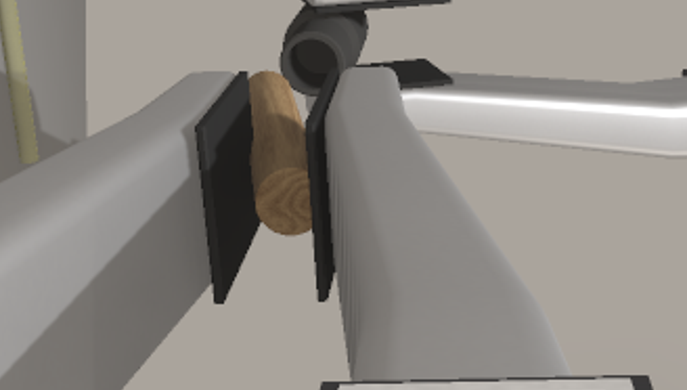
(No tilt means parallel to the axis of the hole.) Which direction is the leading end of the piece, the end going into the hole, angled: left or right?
left
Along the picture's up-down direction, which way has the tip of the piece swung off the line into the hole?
Downward
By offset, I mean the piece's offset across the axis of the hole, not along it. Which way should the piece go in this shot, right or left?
It should go right.
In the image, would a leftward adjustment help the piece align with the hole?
No
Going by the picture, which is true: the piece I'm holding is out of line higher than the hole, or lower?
lower
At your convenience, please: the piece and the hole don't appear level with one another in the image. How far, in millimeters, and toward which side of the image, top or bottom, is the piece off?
Toward the bottom, 1 mm
